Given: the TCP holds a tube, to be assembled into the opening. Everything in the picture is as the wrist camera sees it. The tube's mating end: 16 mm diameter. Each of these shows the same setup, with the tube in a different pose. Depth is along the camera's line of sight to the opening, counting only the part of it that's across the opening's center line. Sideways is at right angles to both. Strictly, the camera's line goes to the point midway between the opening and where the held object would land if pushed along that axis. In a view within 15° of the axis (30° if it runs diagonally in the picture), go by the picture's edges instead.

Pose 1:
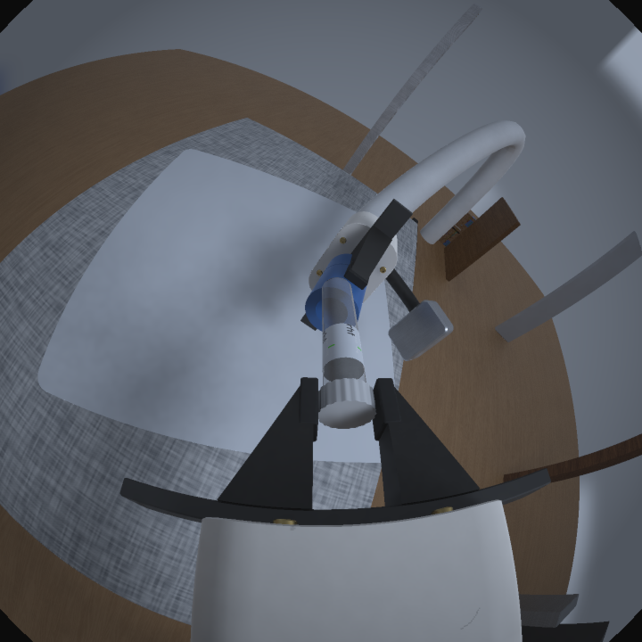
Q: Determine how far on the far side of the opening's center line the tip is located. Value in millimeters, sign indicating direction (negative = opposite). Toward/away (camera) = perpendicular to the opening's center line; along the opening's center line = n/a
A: -16.8
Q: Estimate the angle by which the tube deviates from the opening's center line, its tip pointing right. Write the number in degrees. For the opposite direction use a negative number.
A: -16
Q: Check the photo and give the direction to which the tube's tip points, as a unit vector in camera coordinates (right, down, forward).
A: [0.00, -0.65, 0.76]
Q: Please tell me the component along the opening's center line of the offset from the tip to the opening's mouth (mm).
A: 2.5 mm

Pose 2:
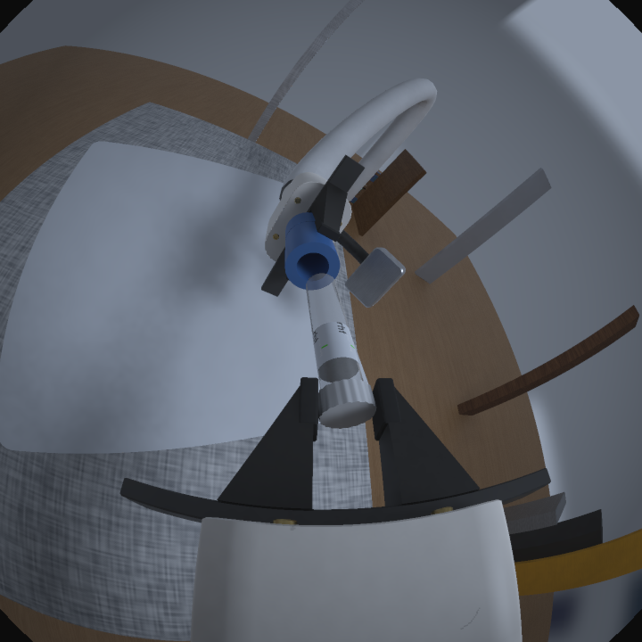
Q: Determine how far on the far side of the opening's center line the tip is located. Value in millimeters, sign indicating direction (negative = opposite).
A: 1.0
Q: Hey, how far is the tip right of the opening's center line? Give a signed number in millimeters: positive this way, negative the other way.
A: 2.5
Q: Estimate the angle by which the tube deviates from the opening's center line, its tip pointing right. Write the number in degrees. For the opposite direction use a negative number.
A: -1
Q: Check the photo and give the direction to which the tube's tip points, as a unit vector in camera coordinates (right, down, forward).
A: [-0.12, -0.68, 0.72]
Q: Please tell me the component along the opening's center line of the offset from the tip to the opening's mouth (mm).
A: 18.4 mm

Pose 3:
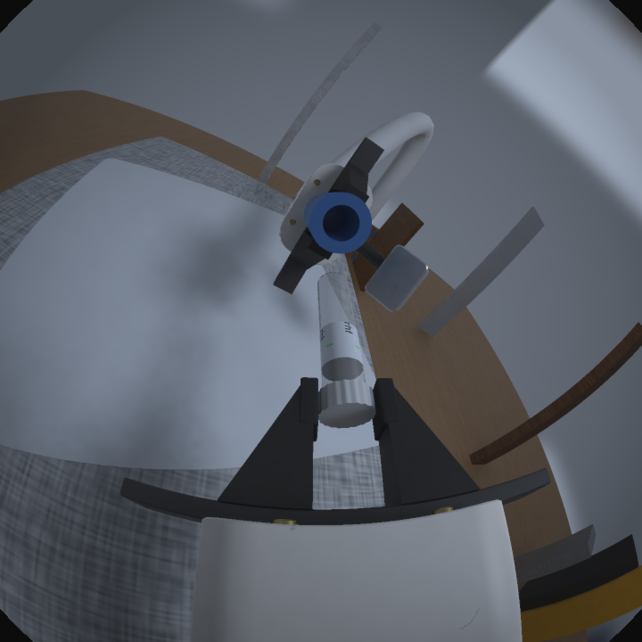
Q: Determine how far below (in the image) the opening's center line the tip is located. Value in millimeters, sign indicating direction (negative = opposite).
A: 31.4
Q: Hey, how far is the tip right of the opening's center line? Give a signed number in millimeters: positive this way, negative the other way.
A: -4.8
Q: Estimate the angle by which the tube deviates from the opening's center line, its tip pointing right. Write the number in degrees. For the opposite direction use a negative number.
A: 4
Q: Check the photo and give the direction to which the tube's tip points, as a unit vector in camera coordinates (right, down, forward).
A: [-0.04, -0.69, 0.72]
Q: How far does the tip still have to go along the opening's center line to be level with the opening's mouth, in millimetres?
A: Unclear when looking along the axis: roughly 0 to 14 mm. A look from the side would help.

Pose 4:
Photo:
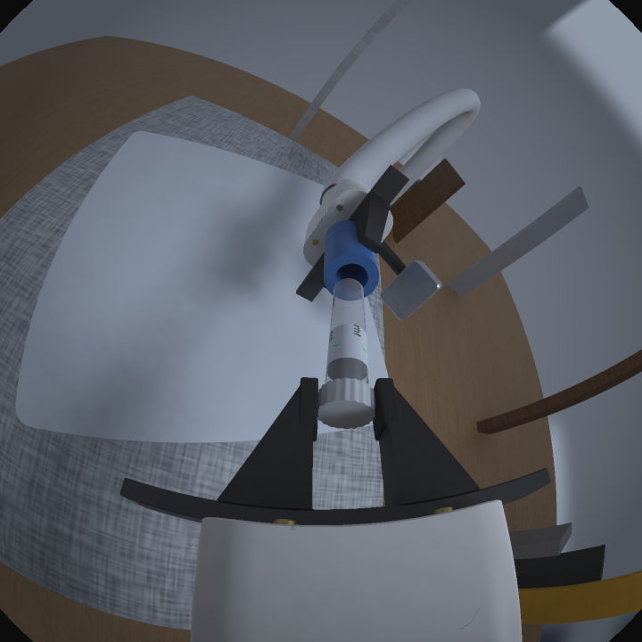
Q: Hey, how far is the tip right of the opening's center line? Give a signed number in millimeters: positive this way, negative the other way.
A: -2.4
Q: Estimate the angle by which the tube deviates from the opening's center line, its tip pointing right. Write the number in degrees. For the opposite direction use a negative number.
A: 3
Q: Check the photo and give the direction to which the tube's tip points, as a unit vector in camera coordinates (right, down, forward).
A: [0.09, -0.64, 0.76]
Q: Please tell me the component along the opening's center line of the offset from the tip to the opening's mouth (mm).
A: 12.0 mm

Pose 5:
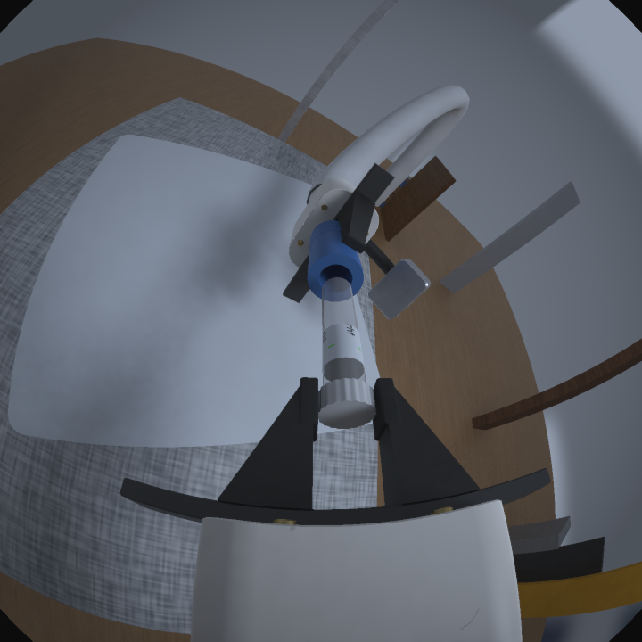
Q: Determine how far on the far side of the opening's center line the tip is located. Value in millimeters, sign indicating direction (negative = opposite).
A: 0.0
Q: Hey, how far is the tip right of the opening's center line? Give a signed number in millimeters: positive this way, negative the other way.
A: 0.0
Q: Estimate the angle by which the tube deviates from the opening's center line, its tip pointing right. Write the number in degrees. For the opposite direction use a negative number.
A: 0
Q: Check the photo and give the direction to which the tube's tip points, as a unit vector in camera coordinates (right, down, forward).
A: [0.00, -0.65, 0.76]
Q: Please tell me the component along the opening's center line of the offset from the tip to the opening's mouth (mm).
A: 10.2 mm

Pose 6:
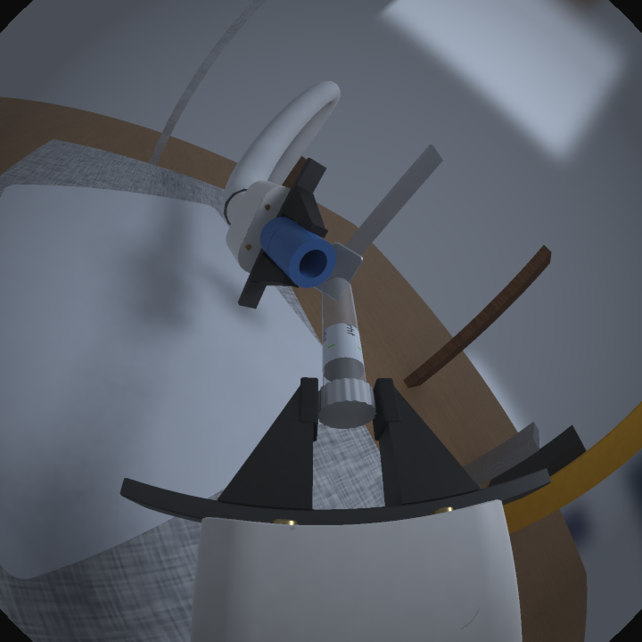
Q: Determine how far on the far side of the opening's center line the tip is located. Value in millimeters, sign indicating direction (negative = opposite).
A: 2.1
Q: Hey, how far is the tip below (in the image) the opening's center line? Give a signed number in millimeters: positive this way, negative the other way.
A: 2.2
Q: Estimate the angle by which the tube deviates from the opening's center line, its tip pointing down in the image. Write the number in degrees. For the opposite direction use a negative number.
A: -22
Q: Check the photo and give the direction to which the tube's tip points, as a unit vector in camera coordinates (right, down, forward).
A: [0.00, -0.65, 0.76]
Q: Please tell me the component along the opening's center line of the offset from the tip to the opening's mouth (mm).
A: 26.9 mm

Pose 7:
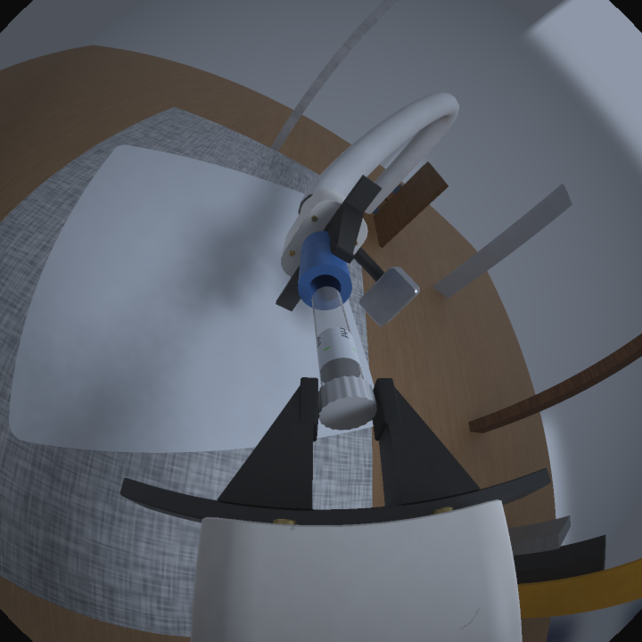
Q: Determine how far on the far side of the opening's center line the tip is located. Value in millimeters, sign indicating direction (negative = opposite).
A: -2.0
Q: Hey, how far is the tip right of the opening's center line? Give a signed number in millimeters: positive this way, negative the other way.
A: 0.2
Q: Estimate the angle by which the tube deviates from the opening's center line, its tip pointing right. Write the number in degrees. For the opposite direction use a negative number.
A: -3
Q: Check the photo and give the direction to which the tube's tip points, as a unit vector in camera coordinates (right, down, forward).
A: [-0.08, -0.58, 0.81]
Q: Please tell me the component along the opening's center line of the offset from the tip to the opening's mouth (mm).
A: 13.6 mm

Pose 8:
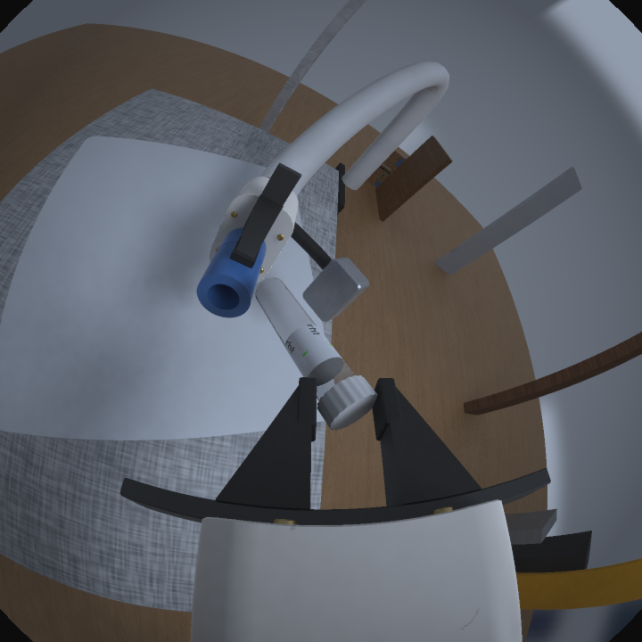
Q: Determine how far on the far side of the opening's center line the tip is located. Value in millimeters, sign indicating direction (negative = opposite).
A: -20.4
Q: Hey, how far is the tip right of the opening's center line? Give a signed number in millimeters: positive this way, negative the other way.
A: 22.6
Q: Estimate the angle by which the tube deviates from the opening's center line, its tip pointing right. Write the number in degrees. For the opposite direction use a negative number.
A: -27
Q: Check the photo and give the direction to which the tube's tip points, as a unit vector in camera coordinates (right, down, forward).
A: [-0.50, -0.62, 0.61]
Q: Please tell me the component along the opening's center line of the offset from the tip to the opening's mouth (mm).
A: 6.0 mm
